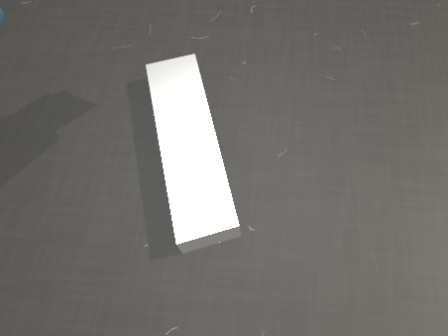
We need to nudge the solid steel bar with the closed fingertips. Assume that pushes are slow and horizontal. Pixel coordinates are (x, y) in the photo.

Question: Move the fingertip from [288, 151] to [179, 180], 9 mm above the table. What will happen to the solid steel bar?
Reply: It slides, and turns clockwise by about 30° (seen from above).
